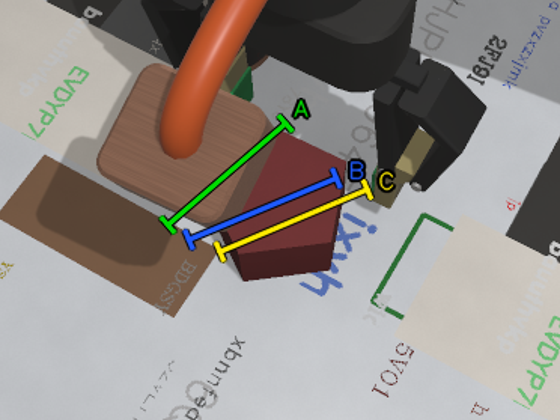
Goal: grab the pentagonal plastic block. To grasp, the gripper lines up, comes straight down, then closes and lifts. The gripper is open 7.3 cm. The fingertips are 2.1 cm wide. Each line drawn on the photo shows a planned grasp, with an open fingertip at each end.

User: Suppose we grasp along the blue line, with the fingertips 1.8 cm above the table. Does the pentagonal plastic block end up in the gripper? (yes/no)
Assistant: no
